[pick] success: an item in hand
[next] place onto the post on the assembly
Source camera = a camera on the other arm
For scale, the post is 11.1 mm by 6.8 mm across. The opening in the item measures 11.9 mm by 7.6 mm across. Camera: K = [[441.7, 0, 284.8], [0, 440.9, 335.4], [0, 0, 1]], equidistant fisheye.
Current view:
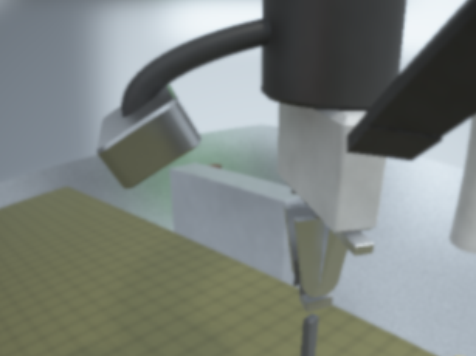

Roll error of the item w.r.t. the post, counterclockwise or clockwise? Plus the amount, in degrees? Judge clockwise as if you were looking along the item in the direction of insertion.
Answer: Clockwise, 33.5°
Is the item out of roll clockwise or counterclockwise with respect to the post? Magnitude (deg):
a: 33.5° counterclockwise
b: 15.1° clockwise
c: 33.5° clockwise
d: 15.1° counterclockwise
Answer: c
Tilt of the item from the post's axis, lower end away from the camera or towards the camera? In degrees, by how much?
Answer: Away, 10.9°
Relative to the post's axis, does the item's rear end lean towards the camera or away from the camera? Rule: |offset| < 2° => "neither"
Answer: Towards
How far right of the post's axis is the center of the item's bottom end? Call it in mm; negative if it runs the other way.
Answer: 2
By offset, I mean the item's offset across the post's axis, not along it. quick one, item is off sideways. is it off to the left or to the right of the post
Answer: to the right
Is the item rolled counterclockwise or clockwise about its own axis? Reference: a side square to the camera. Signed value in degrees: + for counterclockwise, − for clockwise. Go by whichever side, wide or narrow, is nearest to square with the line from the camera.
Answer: 23.3
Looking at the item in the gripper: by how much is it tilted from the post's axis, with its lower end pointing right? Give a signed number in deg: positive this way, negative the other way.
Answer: 2.9
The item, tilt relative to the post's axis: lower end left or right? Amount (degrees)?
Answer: Right, 2.9°
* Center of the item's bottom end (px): (315, 302)
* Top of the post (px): (311, 316)
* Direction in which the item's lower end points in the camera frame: [0.03, 0.69, 0.72]
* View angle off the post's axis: 57.1°
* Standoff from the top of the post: 12 mm
